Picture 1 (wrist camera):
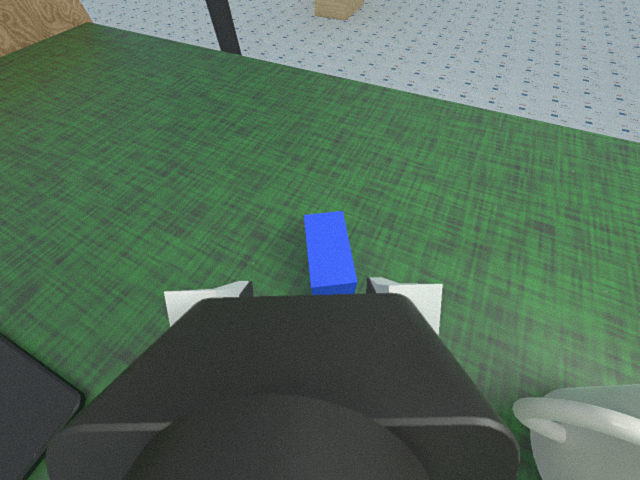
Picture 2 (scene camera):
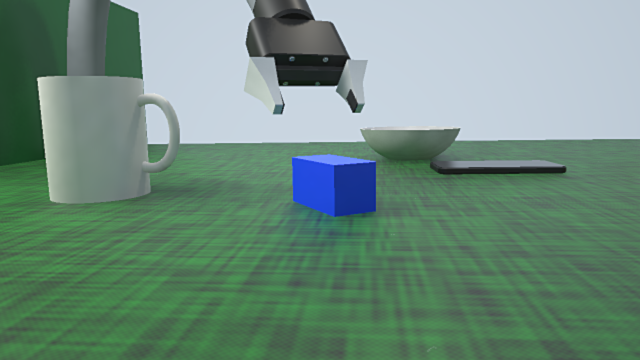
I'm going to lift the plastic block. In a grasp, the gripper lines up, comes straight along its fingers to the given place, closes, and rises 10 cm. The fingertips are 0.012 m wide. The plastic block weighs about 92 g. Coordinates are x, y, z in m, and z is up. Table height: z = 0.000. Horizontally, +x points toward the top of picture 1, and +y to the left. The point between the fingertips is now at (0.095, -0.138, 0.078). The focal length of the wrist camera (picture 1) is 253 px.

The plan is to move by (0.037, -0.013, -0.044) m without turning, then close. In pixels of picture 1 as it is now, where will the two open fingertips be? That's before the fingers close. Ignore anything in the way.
(287, 267) and (370, 264)

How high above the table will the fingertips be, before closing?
0.034 m

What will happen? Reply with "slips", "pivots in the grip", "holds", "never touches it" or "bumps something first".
holds
